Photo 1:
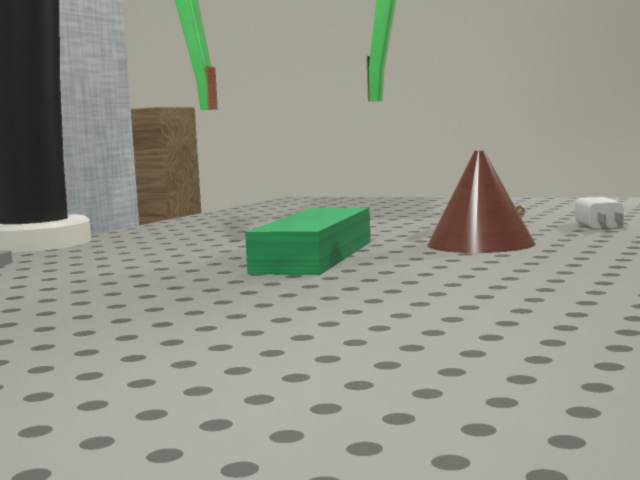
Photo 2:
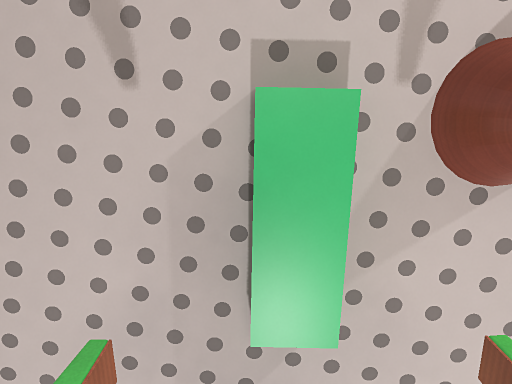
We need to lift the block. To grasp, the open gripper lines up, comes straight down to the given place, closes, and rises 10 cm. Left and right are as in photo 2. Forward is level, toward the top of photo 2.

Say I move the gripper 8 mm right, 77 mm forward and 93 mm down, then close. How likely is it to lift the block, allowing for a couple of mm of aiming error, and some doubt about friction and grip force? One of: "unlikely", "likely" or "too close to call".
likely

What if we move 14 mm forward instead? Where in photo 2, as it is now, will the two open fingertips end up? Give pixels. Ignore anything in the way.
[109, 318] and [488, 314]
